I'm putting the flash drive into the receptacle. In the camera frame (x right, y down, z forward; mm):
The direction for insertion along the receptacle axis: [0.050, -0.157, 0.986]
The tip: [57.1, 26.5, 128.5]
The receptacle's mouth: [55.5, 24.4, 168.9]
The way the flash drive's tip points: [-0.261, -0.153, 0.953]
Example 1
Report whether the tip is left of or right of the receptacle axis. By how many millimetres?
4 mm right
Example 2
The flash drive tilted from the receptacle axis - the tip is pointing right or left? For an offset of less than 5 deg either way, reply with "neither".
left
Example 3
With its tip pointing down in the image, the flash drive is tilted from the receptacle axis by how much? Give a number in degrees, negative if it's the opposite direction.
0
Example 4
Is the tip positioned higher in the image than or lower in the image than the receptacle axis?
higher
